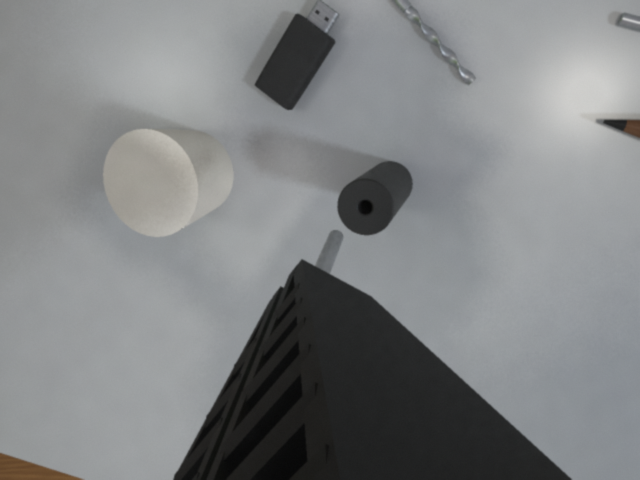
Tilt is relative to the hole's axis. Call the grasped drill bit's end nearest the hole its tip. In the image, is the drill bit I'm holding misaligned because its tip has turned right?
No
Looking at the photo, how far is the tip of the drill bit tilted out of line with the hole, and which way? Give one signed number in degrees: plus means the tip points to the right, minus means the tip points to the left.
-5°
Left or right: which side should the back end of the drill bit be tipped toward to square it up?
Left
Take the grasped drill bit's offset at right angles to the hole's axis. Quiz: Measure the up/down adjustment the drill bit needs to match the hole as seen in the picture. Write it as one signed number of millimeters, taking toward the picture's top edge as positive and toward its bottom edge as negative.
+2.6 mm
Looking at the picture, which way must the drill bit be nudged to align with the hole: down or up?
Up
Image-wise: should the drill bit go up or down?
Up
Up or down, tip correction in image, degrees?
Down 9°
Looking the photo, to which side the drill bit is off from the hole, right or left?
Left
